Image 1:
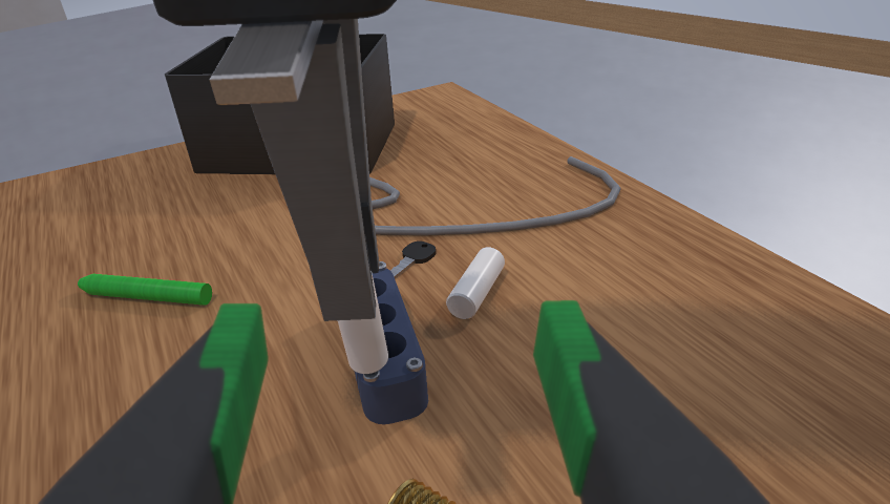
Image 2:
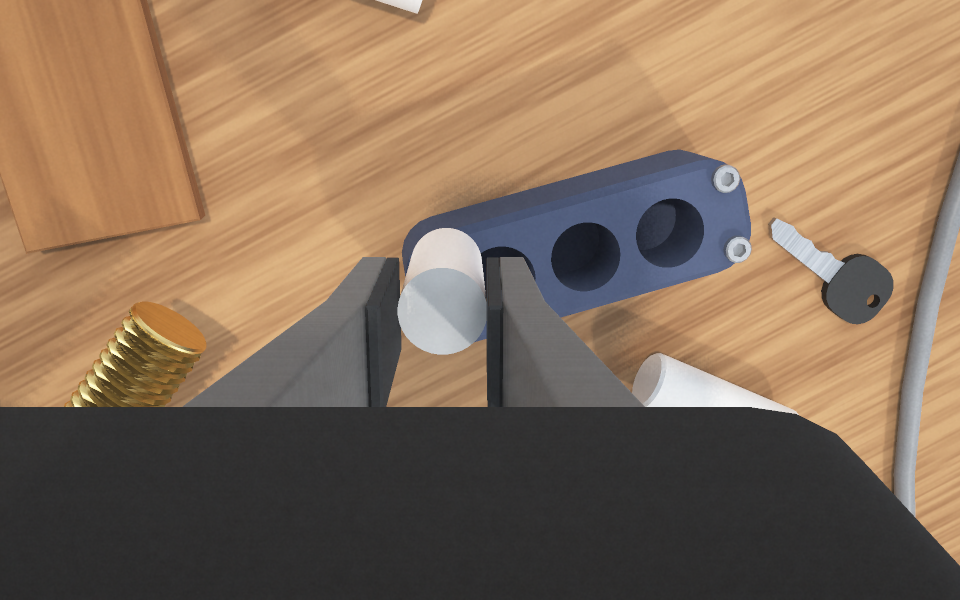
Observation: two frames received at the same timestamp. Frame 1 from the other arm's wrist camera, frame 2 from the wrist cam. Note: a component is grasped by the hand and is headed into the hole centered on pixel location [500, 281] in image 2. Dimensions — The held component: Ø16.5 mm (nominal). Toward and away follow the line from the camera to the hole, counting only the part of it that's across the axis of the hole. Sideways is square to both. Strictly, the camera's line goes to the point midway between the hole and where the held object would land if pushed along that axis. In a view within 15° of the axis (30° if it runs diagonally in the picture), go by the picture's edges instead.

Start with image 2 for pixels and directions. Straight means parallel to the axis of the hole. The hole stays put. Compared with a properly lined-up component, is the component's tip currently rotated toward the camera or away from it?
The tip is rotated 4° away from the camera.

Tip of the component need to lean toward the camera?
Yes

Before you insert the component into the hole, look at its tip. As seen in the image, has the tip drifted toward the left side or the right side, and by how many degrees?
The right side, 5 degrees

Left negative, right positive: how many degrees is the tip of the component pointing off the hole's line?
5°

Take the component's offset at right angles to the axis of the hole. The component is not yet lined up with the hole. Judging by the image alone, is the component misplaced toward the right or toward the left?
Toward the left

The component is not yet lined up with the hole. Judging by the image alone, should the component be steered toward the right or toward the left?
Toward the right

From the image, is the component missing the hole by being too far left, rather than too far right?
Yes

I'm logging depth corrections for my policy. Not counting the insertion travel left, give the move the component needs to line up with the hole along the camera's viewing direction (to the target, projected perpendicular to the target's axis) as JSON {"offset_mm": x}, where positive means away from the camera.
{"offset_mm": 11.5}

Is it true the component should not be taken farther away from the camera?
No
